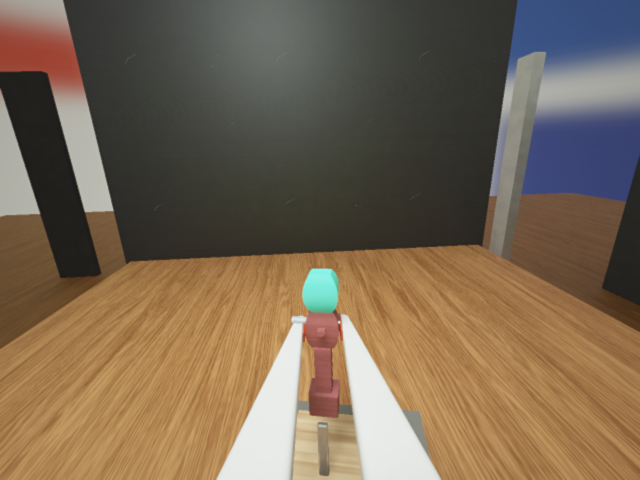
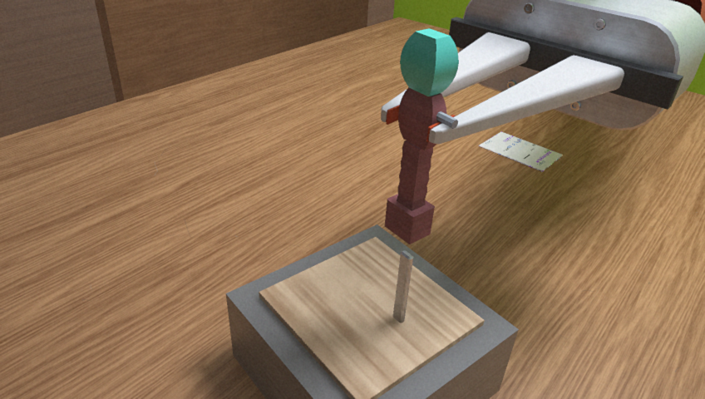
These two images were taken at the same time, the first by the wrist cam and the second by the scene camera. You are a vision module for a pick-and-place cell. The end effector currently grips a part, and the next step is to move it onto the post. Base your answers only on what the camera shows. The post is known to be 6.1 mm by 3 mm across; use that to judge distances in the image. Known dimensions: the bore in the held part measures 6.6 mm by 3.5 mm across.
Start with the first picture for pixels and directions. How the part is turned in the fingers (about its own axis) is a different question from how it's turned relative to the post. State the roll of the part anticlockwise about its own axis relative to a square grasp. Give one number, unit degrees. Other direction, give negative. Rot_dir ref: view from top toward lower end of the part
-8
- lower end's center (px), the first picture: (324, 407)
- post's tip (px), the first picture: (322, 423)
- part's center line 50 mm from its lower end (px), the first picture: (322, 327)
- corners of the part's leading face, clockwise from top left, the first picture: (312, 397), (339, 399), (338, 418), (309, 415)
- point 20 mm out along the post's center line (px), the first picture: (321, 394)
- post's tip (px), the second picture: (407, 253)
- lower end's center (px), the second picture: (407, 230)
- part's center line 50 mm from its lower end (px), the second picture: (421, 117)
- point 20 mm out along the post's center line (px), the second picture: (412, 214)
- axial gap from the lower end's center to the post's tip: 11.3 mm
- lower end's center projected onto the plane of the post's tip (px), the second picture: (404, 251)
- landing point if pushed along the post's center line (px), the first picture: (325, 423)
